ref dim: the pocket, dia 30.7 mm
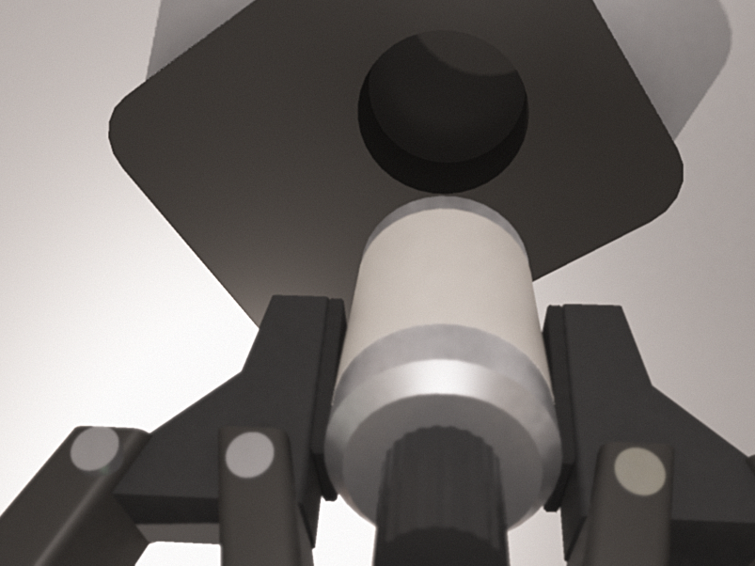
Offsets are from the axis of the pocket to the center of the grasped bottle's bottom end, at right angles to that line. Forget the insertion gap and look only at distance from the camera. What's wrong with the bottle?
Too far from the camera.

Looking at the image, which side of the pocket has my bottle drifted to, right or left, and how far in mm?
Right, 3.3 mm

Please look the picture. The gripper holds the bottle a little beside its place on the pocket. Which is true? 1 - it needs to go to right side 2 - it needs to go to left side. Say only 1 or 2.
2

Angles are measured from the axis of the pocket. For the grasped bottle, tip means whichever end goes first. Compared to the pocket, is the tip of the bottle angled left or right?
Left.

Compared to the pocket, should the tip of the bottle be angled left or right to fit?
Right.
